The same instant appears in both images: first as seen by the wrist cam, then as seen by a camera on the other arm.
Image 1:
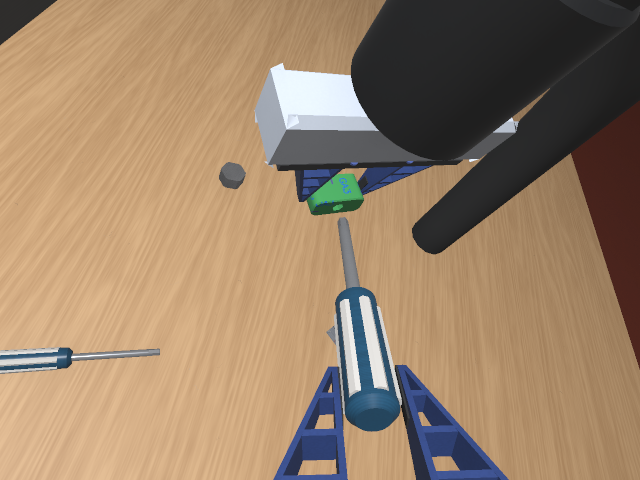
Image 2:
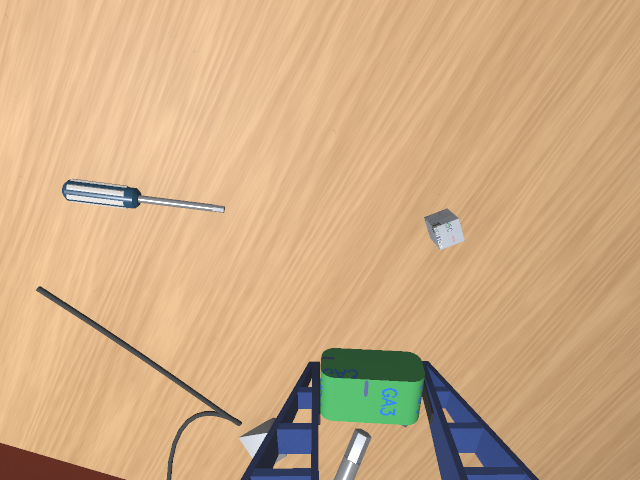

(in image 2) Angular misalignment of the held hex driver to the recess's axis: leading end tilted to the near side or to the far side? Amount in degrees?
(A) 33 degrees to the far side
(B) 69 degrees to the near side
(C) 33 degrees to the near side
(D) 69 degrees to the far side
A
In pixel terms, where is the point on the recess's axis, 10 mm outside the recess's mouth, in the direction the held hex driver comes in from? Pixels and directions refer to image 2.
(366, 428)
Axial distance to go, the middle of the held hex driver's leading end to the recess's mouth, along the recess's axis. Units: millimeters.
10.6 mm
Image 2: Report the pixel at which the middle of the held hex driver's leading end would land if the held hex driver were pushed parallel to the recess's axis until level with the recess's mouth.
(365, 410)
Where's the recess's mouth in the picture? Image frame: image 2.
(367, 407)
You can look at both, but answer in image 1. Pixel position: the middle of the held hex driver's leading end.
(342, 221)
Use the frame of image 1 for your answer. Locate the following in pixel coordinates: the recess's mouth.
(337, 207)
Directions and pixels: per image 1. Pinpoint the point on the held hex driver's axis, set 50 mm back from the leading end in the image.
(350, 269)
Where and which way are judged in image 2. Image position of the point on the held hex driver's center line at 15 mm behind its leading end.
(346, 472)
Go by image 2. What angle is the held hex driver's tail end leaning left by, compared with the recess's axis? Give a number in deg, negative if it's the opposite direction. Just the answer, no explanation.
18
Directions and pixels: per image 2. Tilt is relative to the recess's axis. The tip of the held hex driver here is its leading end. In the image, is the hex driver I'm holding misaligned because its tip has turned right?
Yes
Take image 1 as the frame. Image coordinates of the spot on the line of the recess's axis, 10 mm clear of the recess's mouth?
(343, 221)
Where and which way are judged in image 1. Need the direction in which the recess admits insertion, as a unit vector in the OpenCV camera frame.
[-0.29, -0.87, 0.40]
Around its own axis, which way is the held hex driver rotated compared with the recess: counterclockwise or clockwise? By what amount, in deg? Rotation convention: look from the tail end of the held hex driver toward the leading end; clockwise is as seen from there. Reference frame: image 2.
counterclockwise, 16 degrees
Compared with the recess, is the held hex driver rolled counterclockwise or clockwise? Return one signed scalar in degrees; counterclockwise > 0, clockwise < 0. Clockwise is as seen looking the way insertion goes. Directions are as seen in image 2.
16
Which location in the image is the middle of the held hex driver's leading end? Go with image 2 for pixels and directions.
(363, 432)
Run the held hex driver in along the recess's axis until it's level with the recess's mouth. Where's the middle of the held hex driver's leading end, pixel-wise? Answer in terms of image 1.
(337, 206)
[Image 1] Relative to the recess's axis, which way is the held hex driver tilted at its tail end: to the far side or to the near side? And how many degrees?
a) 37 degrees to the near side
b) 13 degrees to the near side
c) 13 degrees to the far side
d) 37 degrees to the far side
a
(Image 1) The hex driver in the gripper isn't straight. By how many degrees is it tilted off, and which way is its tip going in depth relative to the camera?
37°, tip away from the camera
